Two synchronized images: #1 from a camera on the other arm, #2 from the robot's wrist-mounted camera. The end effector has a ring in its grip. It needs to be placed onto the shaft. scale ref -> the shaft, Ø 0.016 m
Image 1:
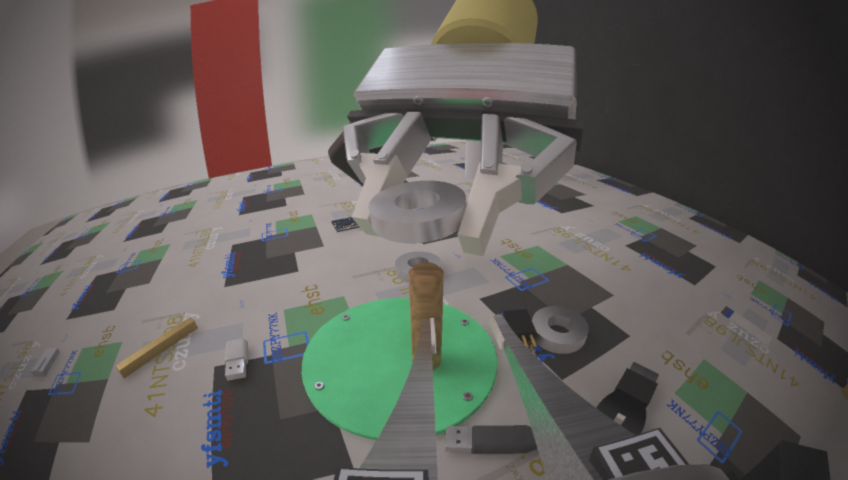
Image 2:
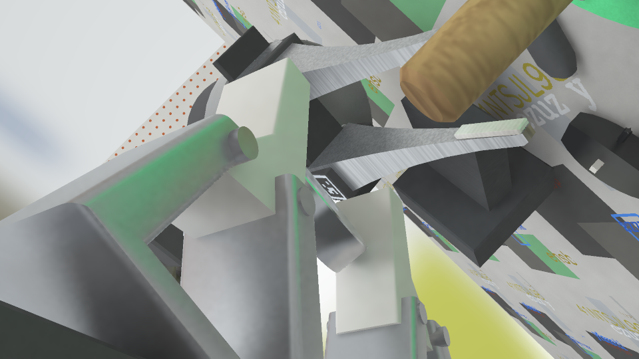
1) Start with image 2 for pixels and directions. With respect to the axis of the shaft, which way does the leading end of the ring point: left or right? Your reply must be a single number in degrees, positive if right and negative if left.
6.4
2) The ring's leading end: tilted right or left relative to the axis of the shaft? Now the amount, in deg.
Right, 6.4°
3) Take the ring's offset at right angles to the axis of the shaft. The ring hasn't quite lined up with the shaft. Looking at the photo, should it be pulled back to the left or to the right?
It should be pulled back to the right.
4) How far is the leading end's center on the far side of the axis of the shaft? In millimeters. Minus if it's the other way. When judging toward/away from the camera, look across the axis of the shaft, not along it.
5
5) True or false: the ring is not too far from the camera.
False
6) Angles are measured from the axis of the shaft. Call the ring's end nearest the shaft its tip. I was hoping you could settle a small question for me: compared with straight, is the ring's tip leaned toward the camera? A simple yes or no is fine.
Yes
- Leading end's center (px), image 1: (419, 217)
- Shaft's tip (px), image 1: (426, 268)
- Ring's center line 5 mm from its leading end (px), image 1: (417, 206)
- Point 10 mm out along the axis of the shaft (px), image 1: (425, 249)
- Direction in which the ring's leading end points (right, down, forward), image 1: [0.11, 0.85, 0.52]
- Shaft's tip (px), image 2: (420, 101)
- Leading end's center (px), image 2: (313, 180)
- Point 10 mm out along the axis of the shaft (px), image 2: (387, 135)
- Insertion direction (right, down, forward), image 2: [0.70, -0.71, 0.04]
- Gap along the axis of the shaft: 27 mm
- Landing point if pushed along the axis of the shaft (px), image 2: (400, 91)
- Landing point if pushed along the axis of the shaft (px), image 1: (420, 276)
